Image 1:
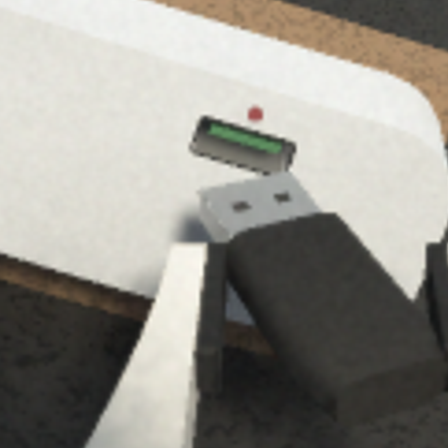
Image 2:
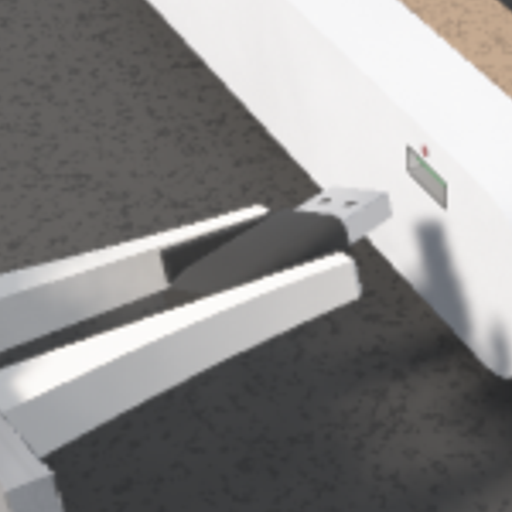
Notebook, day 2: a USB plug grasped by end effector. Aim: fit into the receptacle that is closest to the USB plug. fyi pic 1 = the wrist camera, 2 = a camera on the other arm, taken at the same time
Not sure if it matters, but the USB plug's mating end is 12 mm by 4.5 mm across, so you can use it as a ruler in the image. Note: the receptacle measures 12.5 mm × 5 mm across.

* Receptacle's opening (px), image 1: (243, 148)
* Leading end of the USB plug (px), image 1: (244, 194)
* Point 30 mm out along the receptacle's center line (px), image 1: (232, 277)
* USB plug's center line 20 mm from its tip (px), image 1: (311, 283)
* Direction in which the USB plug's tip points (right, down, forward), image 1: [-0.39, -0.33, 0.86]
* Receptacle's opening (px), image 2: (426, 177)
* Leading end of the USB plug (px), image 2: (363, 200)
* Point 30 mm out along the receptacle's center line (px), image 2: (262, 235)
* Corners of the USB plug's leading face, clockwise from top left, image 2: (332, 185), (388, 190), (394, 216), (338, 210)
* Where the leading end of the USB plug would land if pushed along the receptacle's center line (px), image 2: (428, 177)
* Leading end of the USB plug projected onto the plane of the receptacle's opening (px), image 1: (248, 147)
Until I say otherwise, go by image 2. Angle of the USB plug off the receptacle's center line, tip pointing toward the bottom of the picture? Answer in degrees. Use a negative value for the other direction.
-10
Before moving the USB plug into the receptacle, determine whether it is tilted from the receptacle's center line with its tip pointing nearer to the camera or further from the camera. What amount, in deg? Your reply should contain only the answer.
21° further
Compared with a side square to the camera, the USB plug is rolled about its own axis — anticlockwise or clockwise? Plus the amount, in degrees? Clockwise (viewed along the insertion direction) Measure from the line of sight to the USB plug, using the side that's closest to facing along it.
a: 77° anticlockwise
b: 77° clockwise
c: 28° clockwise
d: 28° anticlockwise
c
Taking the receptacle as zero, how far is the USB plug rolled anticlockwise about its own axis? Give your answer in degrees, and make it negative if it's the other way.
18
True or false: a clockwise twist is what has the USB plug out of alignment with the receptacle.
False
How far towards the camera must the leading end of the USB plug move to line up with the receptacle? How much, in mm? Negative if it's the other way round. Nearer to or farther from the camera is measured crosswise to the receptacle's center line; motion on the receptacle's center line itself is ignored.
-1
